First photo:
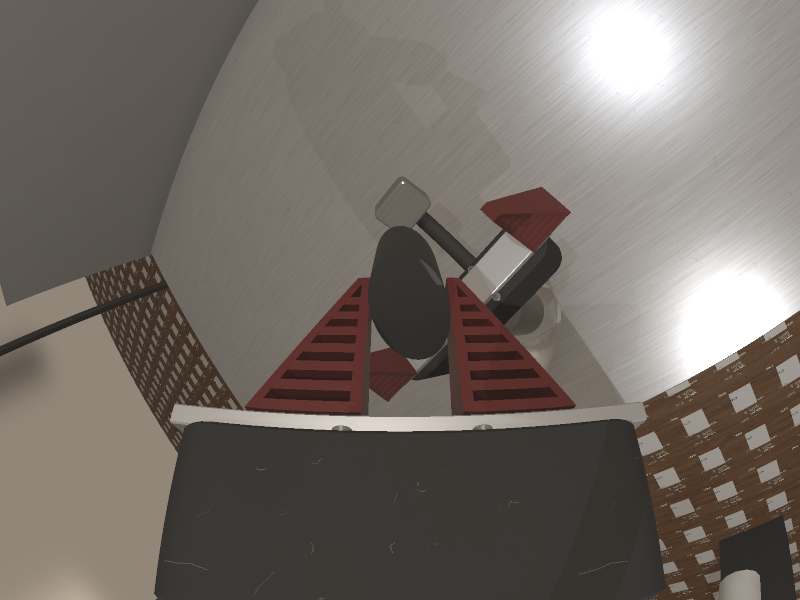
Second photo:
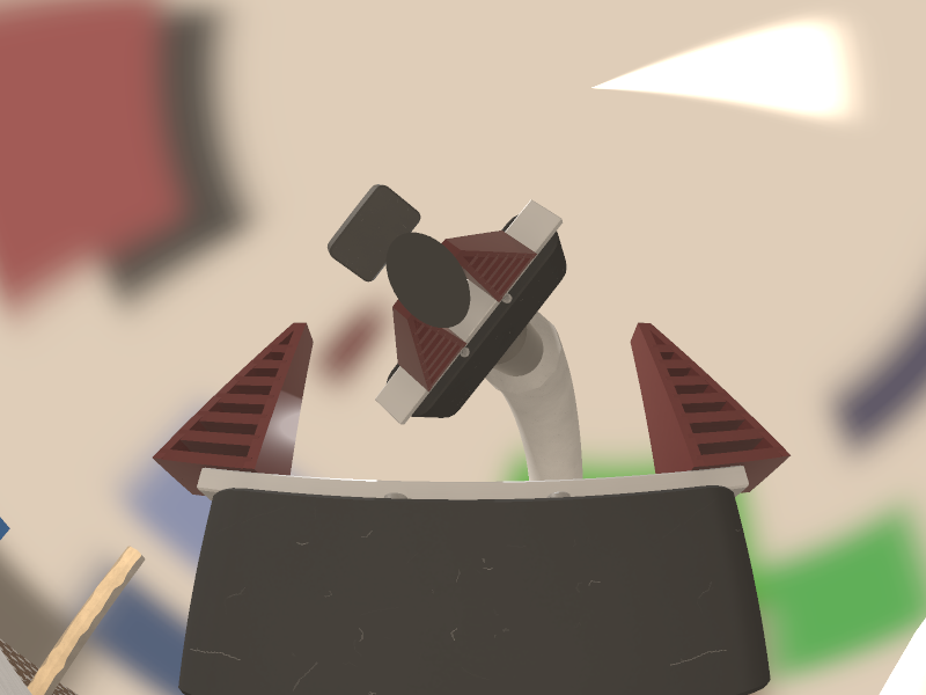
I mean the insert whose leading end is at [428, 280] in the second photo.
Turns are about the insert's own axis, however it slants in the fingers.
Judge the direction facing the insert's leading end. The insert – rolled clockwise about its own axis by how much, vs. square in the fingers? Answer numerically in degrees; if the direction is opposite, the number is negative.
17
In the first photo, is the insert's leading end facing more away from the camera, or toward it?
away
